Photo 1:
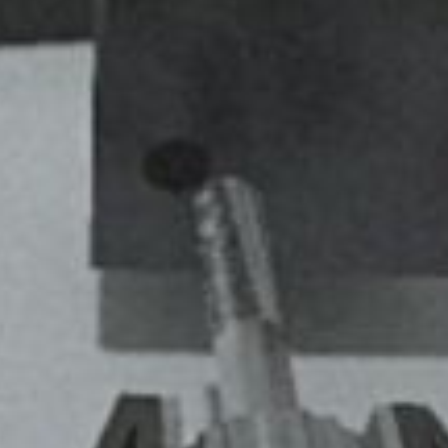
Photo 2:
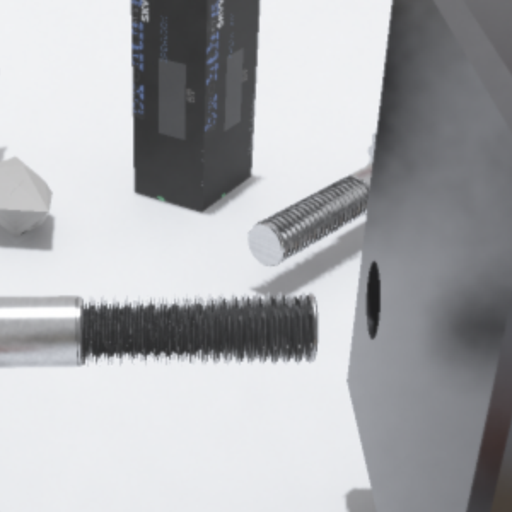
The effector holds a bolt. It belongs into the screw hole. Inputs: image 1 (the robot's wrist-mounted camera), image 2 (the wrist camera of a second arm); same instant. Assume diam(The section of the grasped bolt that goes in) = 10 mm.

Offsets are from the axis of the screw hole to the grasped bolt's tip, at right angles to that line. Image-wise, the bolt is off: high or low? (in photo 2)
Low

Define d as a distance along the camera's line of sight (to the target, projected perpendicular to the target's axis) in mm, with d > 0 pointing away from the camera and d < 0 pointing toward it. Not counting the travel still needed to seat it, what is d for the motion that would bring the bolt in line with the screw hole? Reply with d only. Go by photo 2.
6.5

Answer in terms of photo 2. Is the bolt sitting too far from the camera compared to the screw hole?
No
